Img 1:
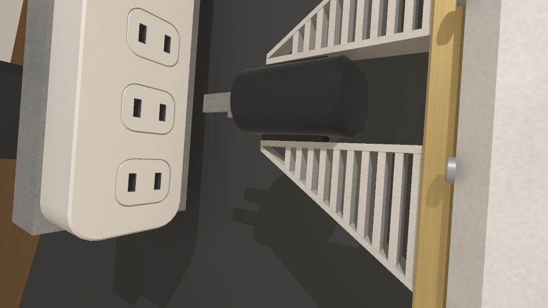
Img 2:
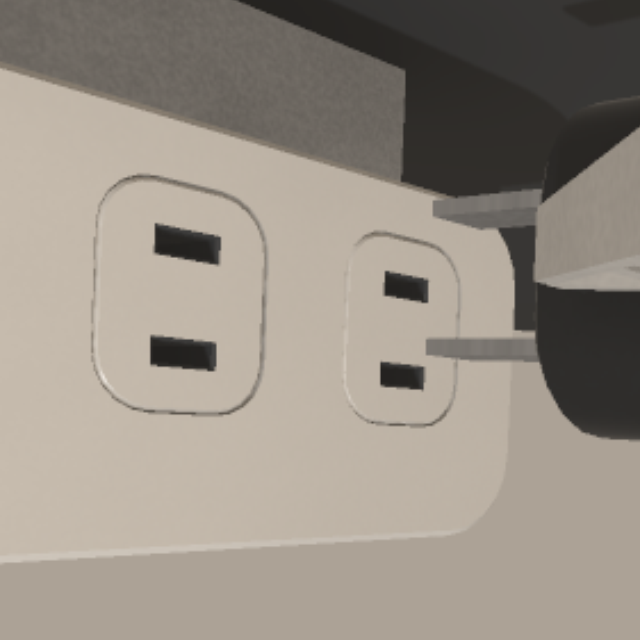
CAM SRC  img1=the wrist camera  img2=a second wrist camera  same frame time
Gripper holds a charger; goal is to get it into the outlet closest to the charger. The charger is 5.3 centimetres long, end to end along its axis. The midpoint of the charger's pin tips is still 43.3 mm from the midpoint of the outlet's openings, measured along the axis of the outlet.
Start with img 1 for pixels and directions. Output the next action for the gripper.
It's lined up and straight, so push it straight in.

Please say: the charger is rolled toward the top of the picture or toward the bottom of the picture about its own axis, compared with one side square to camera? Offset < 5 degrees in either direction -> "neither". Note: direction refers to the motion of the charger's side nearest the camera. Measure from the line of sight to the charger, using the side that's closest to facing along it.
Up
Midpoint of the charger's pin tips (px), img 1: (217, 106)
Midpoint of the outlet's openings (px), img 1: (150, 110)
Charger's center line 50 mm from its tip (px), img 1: (346, 99)
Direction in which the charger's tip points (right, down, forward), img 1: [-0.82, -0.06, 0.56]
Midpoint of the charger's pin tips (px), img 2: (451, 282)
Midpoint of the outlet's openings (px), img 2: (186, 299)
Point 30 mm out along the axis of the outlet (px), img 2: (357, 290)
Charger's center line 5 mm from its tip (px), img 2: (490, 281)
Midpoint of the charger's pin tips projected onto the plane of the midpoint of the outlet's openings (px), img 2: (186, 297)
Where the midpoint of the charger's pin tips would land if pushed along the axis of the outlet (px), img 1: (151, 110)
